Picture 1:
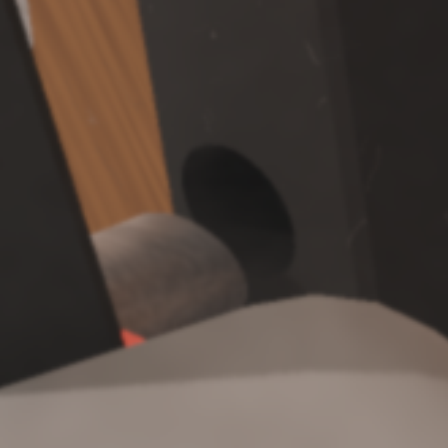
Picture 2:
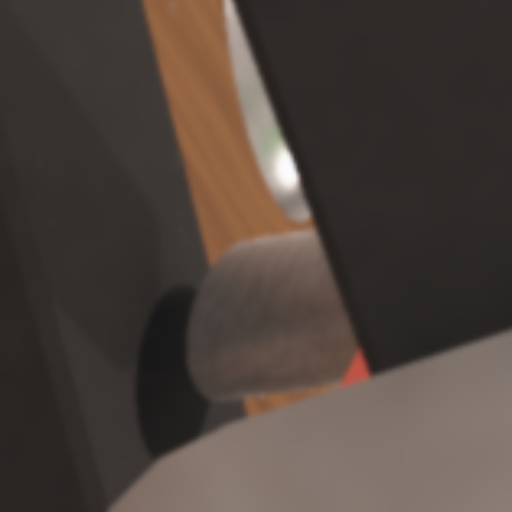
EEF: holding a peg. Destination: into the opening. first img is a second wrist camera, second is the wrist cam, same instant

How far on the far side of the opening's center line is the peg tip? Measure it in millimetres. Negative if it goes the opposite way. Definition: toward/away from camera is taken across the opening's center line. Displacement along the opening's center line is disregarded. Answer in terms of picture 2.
-2.1
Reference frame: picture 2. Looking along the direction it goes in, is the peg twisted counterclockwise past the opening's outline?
Yes.
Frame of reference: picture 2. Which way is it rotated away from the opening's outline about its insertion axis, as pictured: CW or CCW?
CCW
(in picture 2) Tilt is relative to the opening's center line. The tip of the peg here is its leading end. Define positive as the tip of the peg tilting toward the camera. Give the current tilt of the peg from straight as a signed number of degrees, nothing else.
-10
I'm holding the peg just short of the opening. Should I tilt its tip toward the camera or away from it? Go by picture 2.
Toward the camera.
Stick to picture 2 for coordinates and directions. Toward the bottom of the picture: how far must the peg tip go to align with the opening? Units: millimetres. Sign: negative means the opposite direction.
+4.8
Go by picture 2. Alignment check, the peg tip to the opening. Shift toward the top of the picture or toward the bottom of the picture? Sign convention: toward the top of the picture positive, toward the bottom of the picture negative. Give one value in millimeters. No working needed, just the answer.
-4.8
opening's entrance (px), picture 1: [234, 209]
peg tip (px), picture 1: [182, 265]
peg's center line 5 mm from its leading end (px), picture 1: [149, 278]
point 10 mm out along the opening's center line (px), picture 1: [162, 229]
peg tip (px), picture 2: [238, 317]
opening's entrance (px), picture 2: [177, 371]
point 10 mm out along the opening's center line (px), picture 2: [264, 359]
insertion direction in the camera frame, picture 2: [-0.96, 0.17, 0.21]
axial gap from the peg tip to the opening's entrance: 8.2 mm
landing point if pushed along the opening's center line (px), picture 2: [166, 328]
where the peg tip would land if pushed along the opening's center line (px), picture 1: [241, 248]
